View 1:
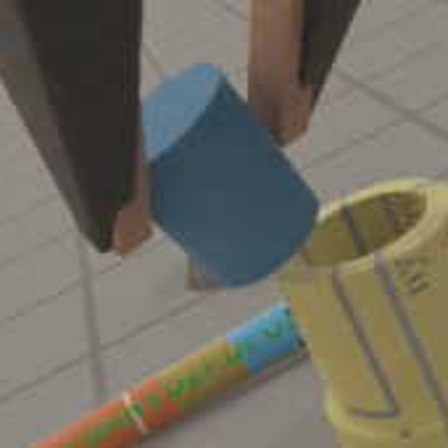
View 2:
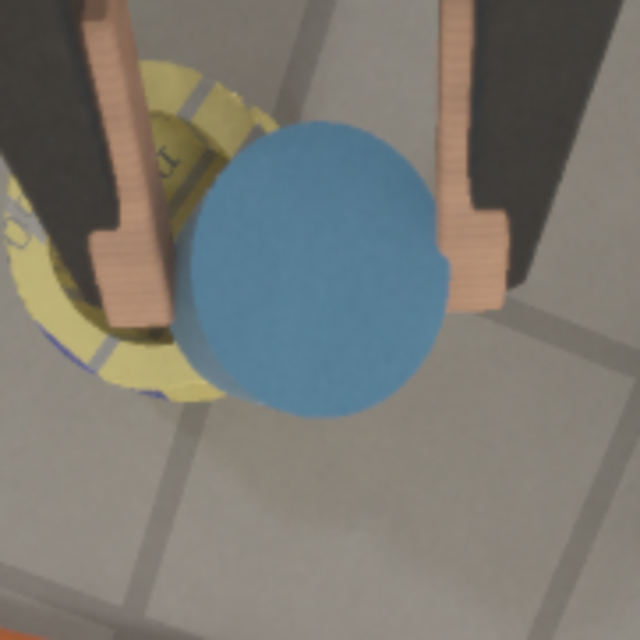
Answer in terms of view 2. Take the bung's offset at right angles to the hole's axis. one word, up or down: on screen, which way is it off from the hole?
down
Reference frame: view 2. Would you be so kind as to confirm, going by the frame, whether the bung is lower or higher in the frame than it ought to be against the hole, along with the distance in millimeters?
Lower, 6.1 mm
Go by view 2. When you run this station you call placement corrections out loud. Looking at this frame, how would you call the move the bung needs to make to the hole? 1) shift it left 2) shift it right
1
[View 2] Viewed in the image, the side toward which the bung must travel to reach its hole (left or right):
Left
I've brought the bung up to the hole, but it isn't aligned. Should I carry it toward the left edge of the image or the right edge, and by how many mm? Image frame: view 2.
The left edge, 12.1 mm
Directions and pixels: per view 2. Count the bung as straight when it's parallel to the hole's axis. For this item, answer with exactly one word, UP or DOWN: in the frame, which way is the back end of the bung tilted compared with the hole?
UP
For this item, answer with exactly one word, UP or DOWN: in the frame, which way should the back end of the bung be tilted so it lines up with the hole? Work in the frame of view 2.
DOWN
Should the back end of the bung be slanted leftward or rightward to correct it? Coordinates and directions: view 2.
It should be slanted leftward.
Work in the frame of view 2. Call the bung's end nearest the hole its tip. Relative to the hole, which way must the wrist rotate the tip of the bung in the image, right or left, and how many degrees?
Right, 16.3 degrees
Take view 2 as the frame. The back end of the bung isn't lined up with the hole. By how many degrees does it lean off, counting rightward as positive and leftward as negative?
+16.3°
